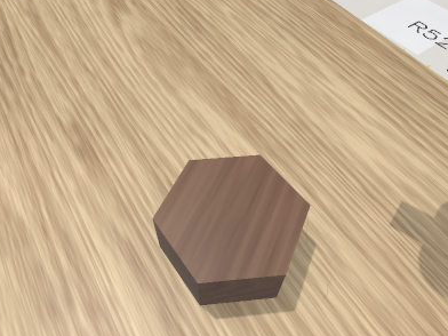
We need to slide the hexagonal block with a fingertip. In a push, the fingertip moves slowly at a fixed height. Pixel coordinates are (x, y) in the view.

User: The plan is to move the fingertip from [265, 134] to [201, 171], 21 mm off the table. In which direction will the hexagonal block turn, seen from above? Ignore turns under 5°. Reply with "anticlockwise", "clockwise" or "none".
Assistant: anticlockwise

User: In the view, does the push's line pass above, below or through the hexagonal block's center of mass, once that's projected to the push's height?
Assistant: Above it

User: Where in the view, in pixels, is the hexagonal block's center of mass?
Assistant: [231, 226]
